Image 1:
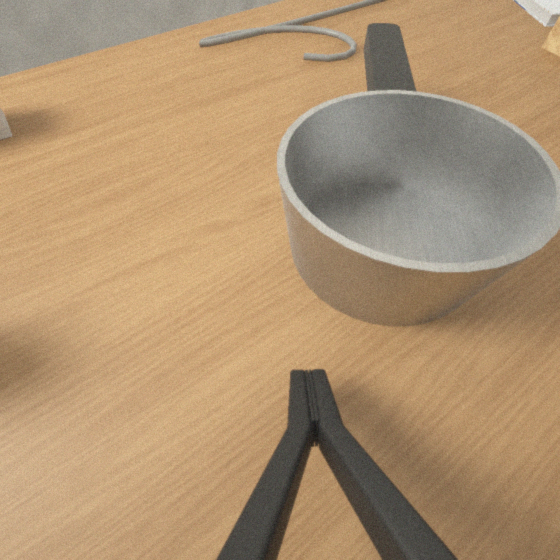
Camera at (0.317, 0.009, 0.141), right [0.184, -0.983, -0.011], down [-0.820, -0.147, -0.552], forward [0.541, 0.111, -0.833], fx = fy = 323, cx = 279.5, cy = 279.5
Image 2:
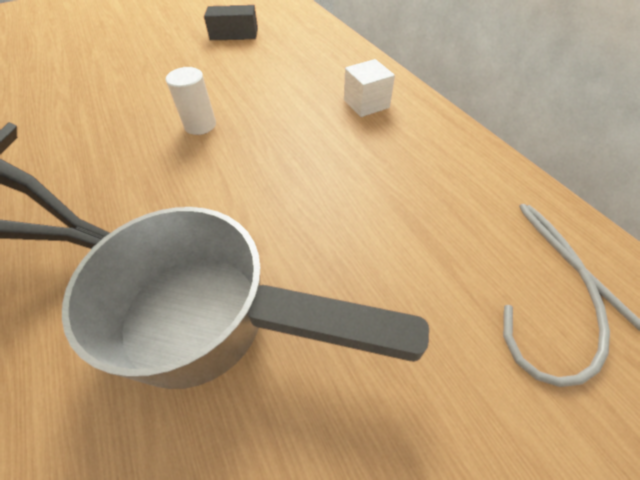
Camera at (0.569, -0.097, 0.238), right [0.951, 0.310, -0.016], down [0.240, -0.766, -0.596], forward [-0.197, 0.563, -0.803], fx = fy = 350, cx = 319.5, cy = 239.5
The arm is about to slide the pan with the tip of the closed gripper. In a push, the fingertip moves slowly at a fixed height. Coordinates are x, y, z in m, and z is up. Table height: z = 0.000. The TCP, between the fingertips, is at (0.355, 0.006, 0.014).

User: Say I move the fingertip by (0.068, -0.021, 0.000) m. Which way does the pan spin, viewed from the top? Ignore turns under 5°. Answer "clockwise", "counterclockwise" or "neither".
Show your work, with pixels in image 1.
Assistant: The push goes from (307, 381) to (368, 254).
In image 1, it goes mostly up.
The center of mass is at (390, 206). Projected to the push's height, it's at (386, 217).
The push's line passes through the center of mass.
Pushing up, through the center of mass, slides it with almost no turn.
Answer: neither

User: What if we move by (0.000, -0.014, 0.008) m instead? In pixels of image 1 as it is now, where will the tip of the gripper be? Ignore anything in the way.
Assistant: (346, 381)
